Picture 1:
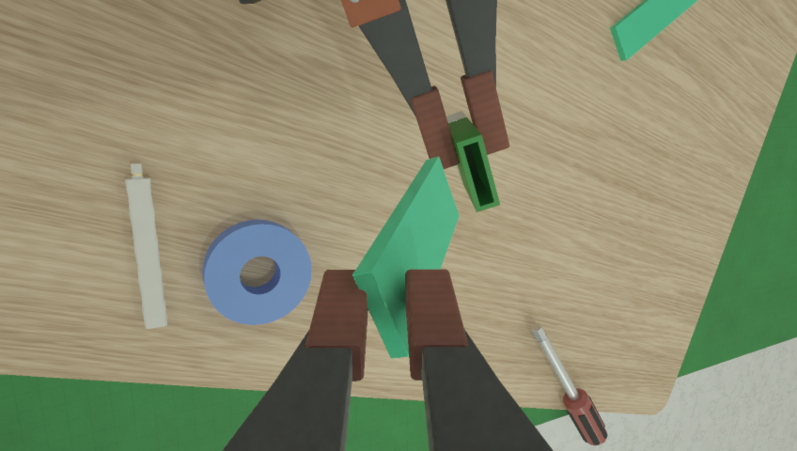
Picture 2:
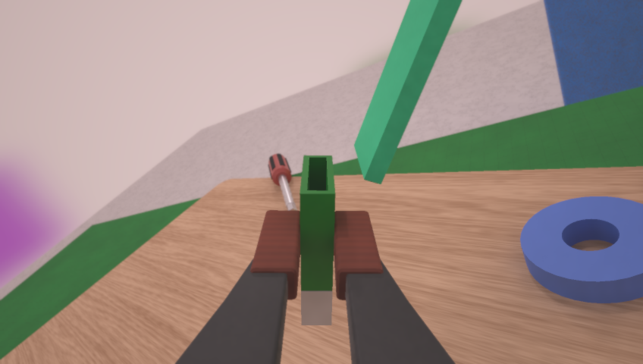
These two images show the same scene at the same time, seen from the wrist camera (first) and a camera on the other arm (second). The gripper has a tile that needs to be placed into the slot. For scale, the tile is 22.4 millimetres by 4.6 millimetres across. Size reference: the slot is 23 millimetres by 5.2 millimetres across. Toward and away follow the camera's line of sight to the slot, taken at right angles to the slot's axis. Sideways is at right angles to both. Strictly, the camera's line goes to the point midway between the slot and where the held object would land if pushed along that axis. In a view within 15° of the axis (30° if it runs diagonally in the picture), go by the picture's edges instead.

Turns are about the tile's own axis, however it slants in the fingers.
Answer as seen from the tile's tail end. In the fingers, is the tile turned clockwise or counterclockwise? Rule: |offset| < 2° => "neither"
Counterclockwise

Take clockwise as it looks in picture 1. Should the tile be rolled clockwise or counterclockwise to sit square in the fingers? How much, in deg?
Clockwise, 22°

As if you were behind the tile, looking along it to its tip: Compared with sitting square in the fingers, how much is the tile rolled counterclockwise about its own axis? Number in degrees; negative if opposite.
22
